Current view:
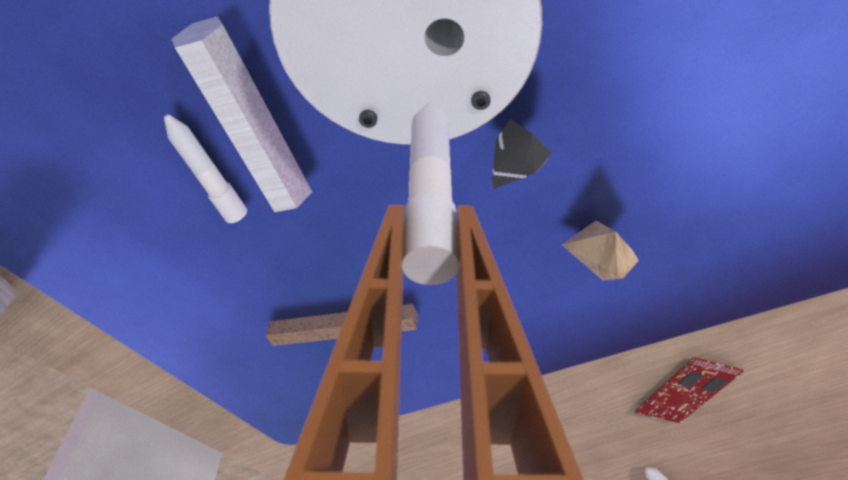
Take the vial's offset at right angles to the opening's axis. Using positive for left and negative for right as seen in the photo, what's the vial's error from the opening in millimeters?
+2.2 mm
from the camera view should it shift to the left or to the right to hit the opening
to the right
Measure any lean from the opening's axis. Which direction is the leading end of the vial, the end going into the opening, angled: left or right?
left
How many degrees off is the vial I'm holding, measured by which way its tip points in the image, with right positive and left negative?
-3.4°
